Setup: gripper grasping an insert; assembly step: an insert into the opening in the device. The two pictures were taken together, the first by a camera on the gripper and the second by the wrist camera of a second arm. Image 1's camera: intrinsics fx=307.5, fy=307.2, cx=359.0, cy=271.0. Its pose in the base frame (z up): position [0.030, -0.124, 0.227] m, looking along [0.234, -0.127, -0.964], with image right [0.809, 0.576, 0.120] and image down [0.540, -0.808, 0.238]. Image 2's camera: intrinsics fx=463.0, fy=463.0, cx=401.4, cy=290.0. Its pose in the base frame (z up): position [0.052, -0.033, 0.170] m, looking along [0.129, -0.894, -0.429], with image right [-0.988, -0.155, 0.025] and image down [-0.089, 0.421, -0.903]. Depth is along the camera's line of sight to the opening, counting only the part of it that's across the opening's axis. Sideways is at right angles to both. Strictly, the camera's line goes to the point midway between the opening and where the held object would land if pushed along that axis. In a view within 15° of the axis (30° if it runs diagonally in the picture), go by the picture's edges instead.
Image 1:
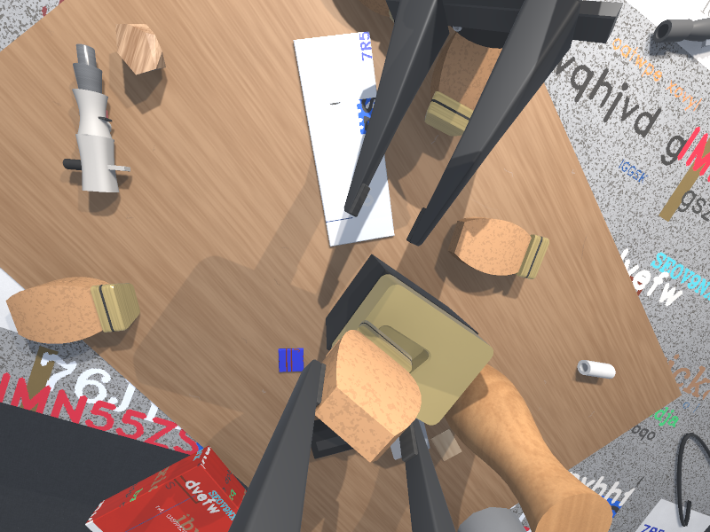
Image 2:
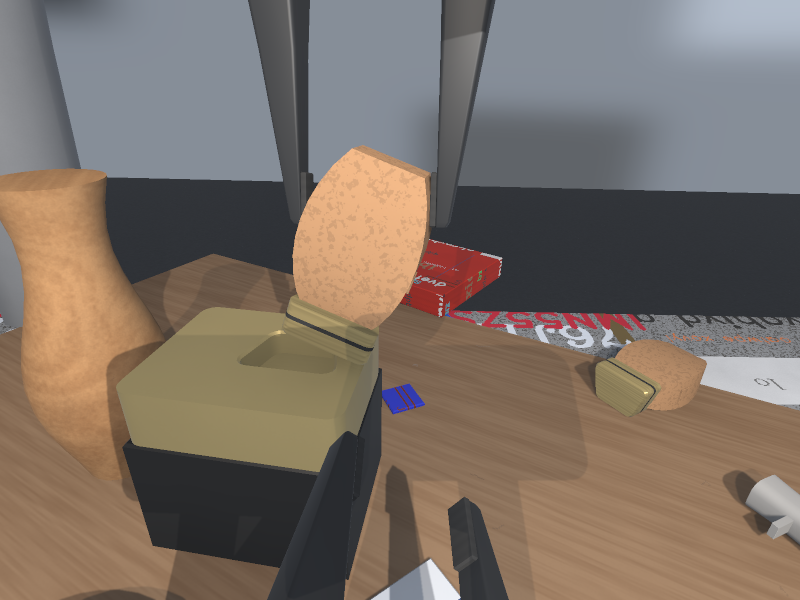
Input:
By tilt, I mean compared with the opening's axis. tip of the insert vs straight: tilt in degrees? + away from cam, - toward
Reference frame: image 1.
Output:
+14.4°
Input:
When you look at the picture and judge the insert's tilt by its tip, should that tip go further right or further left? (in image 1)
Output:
The tip should go further left.
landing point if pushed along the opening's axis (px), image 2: [332, 352]
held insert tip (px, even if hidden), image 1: [376, 352]
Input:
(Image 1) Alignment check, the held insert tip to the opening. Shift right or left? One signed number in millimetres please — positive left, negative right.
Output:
-9
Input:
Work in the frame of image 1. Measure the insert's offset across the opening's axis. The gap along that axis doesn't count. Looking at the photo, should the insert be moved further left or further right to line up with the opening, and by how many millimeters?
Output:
Further right, 9 mm
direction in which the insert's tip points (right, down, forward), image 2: [-0.34, 0.84, 0.41]
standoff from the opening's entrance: 7 mm
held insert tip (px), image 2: [331, 336]
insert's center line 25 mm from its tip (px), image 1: [370, 371]
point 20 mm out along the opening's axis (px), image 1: [405, 376]
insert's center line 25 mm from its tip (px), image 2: [352, 277]
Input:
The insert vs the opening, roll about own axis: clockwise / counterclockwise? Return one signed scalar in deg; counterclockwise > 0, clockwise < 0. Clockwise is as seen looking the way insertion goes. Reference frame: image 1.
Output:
-2.4
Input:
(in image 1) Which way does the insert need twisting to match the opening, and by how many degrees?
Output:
Counterclockwise, 2.4°
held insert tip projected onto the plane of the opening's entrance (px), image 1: [374, 345]
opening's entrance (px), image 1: [396, 356]
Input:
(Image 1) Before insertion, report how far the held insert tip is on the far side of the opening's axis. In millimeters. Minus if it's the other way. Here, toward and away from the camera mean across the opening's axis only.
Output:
-11
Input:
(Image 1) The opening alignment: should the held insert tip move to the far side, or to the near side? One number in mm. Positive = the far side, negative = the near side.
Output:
+11
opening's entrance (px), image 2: [294, 349]
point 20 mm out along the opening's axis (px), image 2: [290, 302]
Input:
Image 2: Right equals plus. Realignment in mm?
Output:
-14 mm
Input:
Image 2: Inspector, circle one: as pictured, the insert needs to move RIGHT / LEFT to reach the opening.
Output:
Left
